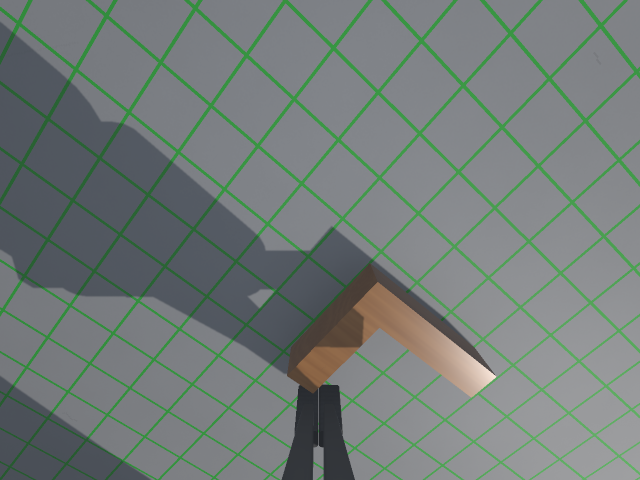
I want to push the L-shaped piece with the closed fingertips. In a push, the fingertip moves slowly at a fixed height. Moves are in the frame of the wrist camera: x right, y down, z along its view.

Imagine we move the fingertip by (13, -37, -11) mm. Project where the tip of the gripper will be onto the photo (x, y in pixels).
(347, 322)

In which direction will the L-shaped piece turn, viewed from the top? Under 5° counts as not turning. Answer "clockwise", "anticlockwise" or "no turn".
clockwise
